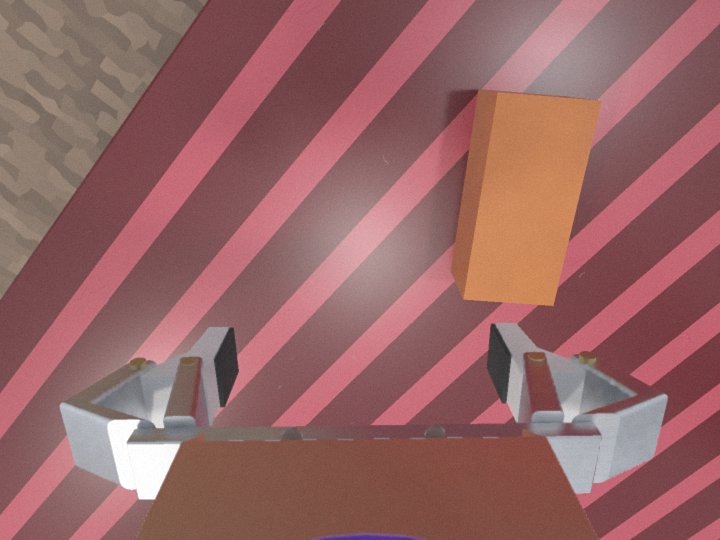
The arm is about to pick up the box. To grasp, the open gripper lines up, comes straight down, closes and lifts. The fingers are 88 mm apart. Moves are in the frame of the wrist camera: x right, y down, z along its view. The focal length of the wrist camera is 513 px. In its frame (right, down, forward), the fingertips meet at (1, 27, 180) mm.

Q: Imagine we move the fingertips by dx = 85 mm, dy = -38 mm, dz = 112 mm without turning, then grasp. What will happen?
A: It's held firmly, and lifts cleanly.
